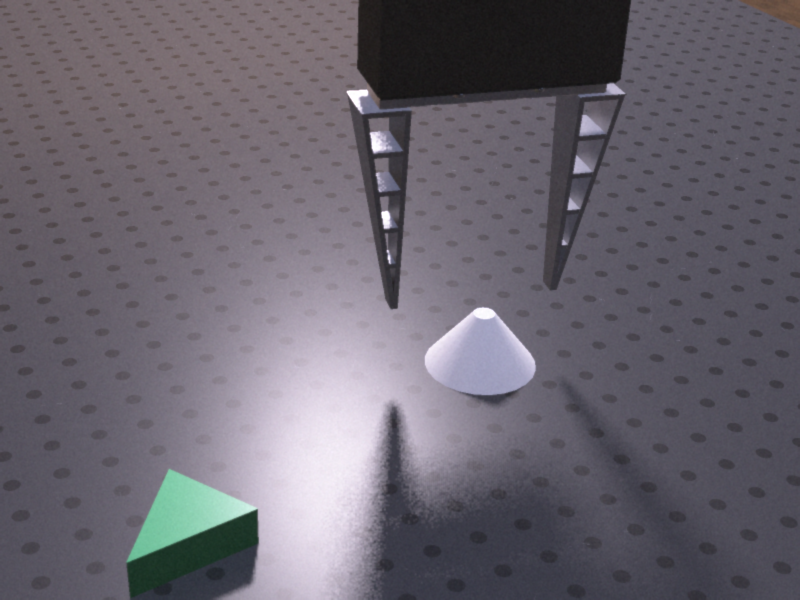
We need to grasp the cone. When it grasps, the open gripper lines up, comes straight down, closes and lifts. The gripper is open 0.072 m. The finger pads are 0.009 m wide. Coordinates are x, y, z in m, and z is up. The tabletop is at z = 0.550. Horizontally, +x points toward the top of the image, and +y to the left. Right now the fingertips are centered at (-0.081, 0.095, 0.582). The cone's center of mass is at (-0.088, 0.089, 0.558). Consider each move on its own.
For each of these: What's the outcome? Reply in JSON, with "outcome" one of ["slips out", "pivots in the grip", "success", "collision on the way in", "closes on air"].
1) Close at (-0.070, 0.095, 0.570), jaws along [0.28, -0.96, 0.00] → {"outcome": "closes on air"}
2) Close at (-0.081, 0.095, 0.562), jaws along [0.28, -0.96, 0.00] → {"outcome": "slips out"}
